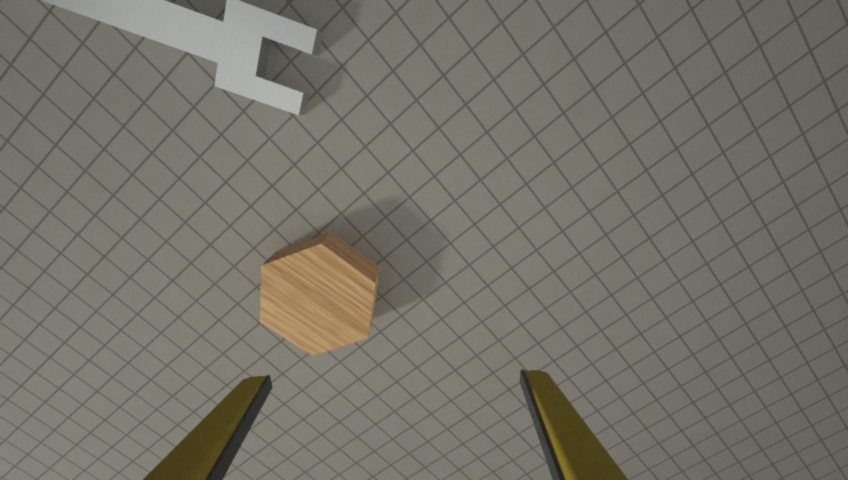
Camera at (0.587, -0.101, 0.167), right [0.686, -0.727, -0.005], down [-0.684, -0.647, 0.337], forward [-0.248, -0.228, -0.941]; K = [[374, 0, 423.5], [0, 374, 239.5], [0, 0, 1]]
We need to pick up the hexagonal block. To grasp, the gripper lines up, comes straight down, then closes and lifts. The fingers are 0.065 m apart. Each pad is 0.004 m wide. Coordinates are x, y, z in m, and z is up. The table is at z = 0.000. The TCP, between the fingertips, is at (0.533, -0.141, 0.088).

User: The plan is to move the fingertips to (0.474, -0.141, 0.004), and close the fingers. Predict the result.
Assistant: It slips out of the fingers as they lift.

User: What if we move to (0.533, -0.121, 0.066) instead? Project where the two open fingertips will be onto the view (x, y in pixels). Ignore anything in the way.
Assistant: (243, 294) and (457, 288)

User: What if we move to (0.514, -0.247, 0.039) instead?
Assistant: (478, 461) and (620, 458)
